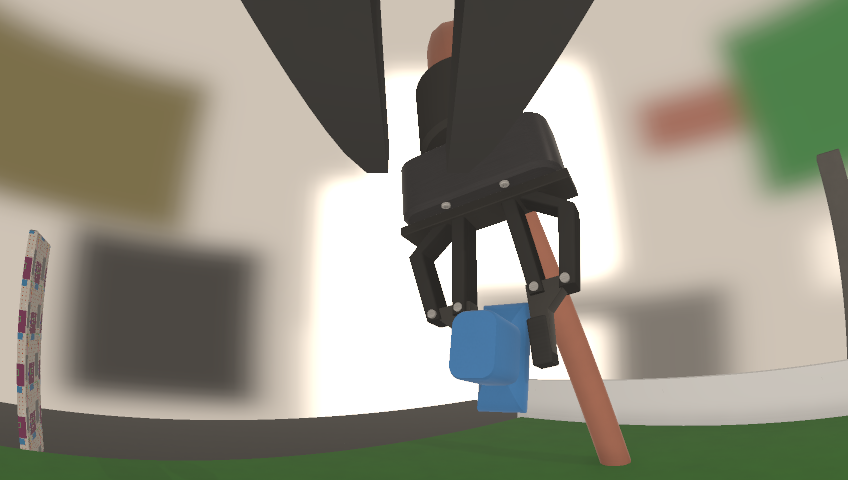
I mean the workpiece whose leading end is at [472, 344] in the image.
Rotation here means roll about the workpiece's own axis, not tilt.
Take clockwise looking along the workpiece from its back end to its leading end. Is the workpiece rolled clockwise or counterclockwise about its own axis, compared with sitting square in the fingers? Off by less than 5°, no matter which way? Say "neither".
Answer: Counterclockwise
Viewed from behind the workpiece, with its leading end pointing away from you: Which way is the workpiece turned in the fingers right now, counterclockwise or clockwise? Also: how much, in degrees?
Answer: 10° counterclockwise
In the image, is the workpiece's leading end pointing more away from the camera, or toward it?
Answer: Toward
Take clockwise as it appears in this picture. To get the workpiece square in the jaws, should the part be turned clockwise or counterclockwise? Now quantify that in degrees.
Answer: 10° counterclockwise
